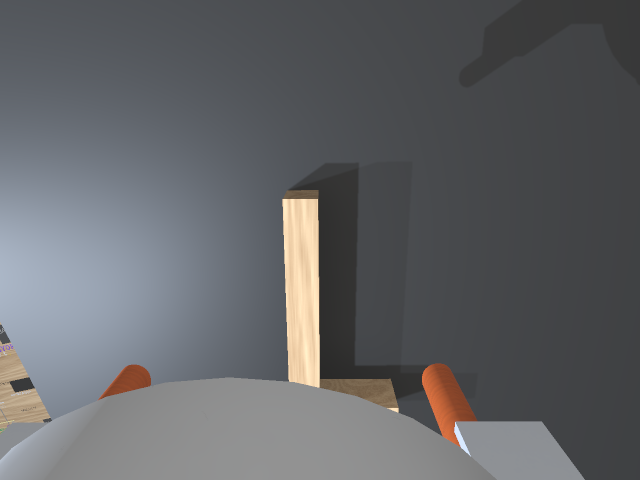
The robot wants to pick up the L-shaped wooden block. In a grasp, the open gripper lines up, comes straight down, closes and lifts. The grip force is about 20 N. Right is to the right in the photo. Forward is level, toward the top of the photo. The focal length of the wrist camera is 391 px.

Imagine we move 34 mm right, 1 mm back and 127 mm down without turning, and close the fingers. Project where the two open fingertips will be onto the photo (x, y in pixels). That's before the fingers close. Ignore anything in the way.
(301, 244) and (426, 243)

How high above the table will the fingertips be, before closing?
22 mm

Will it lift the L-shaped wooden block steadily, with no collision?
No.
